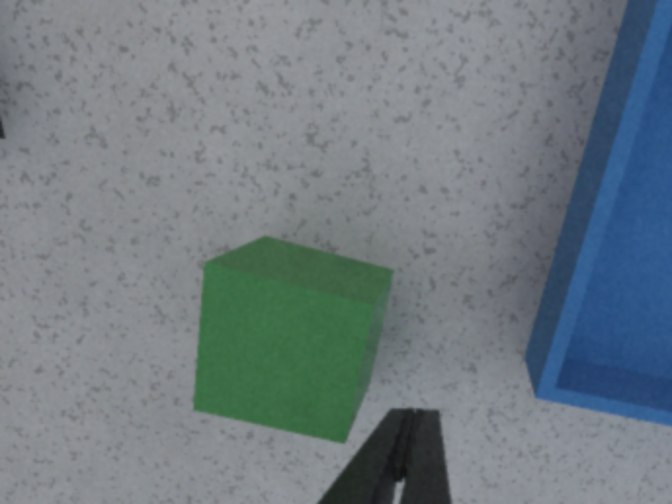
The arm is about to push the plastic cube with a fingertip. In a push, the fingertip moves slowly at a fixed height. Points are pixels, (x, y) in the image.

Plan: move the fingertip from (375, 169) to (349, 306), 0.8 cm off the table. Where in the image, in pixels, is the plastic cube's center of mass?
(302, 333)

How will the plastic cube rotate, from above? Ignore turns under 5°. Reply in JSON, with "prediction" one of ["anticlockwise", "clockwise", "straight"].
{"prediction": "clockwise"}
